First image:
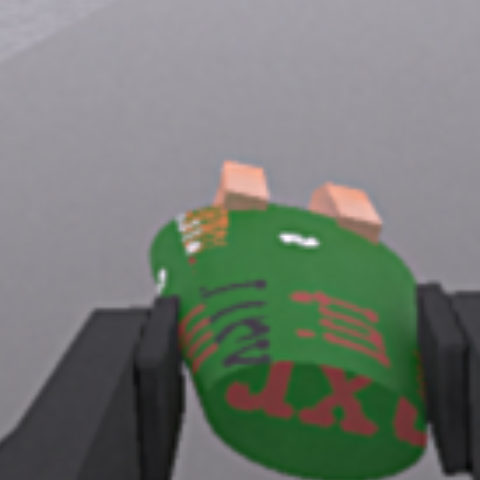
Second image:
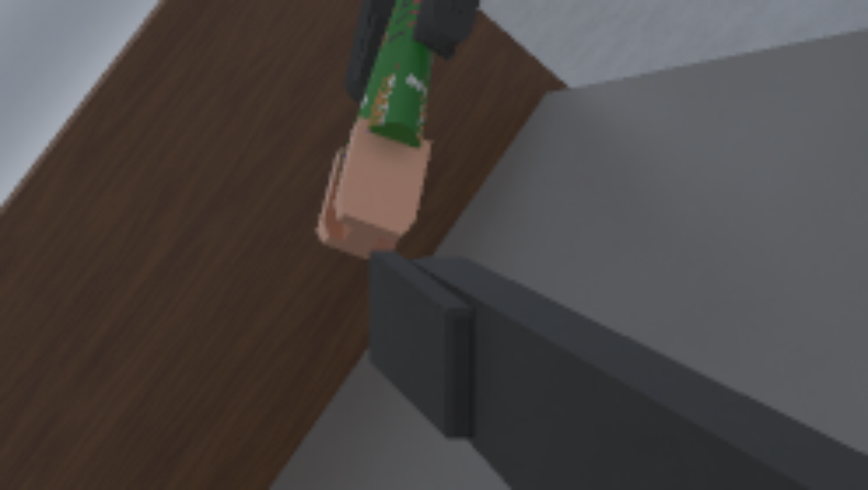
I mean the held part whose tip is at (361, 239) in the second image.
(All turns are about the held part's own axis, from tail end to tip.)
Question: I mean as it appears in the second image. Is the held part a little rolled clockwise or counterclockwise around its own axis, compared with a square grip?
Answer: counterclockwise
